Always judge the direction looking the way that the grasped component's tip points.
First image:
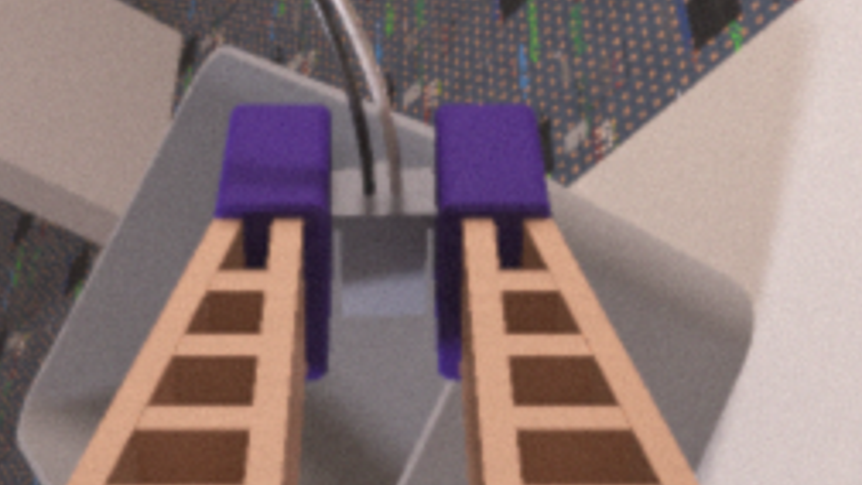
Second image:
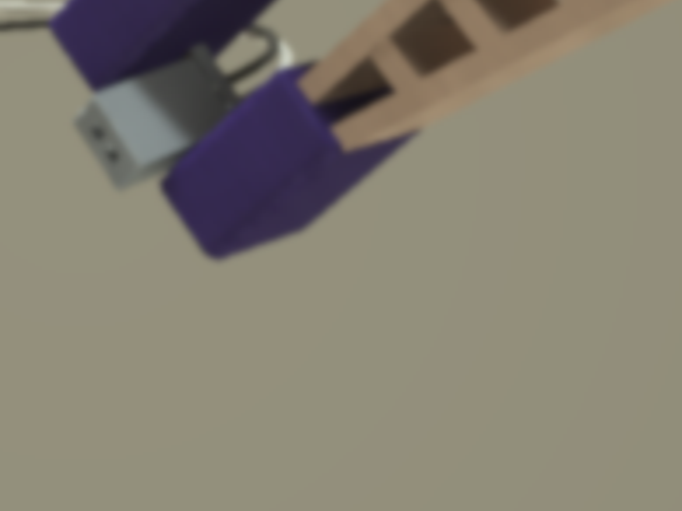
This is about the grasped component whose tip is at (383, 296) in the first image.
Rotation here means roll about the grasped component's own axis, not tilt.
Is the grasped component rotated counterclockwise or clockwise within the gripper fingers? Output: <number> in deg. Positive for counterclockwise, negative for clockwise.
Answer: +2

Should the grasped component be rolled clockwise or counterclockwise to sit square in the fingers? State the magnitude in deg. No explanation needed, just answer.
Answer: 2° clockwise
